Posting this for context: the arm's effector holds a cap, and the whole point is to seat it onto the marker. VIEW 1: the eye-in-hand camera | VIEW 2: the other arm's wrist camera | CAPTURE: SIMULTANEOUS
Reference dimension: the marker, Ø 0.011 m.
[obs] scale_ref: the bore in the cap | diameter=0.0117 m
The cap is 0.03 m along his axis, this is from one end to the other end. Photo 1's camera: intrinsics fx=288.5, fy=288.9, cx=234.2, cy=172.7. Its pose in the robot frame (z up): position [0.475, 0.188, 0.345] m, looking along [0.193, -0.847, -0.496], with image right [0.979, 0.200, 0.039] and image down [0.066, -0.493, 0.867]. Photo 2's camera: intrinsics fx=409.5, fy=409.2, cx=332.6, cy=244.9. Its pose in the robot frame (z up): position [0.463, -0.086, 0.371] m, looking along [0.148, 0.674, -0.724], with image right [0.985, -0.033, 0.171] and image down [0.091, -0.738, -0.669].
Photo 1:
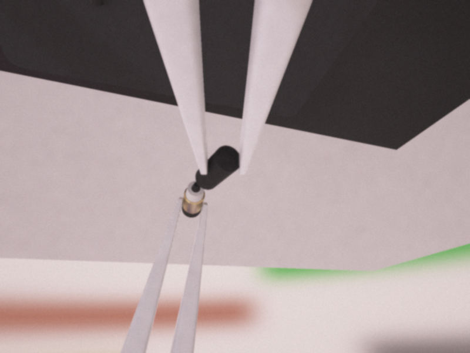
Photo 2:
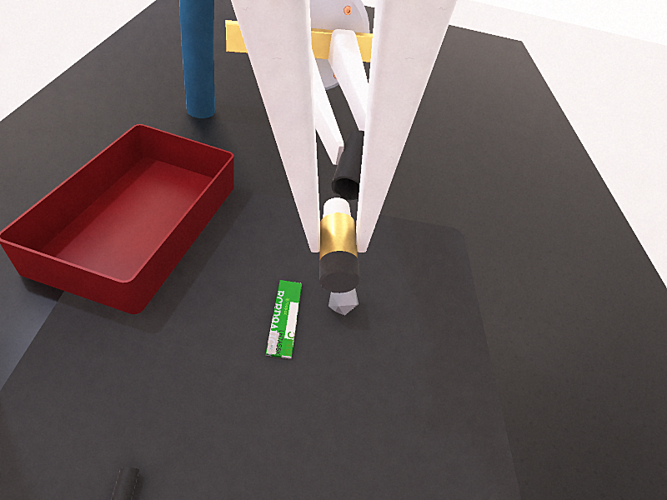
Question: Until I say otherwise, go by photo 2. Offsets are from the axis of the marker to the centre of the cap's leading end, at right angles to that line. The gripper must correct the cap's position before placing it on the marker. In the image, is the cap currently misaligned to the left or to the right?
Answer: To the right
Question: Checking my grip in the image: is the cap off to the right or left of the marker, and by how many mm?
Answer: Right, 4.6 mm
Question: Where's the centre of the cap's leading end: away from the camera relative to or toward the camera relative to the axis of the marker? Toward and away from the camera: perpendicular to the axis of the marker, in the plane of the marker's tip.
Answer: away
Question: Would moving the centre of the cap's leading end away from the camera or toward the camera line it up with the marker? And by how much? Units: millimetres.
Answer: toward, 2.2 mm
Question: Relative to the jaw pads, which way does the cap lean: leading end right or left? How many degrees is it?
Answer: left, 23°
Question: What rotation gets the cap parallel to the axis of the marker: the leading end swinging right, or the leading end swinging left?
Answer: right
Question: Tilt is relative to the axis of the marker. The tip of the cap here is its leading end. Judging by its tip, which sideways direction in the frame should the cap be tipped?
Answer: Right
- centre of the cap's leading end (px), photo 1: x=206, y=178
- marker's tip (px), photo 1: x=196, y=184
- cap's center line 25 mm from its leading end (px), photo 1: x=224, y=162
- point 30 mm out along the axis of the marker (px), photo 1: x=202, y=158
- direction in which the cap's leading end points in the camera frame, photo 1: [-0.43, 0.34, 0.84]
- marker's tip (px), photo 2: x=336, y=196
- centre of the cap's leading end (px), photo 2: x=347, y=188
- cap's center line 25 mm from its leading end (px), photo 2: x=359, y=149
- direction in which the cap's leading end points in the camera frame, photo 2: [-0.23, 0.78, -0.58]
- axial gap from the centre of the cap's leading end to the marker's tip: 6.4 mm
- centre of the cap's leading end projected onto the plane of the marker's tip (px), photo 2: x=347, y=199
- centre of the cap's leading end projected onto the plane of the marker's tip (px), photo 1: x=205, y=183
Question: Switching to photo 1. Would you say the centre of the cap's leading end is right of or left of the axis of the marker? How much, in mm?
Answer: right, 4.7 mm
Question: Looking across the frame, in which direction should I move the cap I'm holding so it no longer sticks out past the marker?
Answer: To the left.
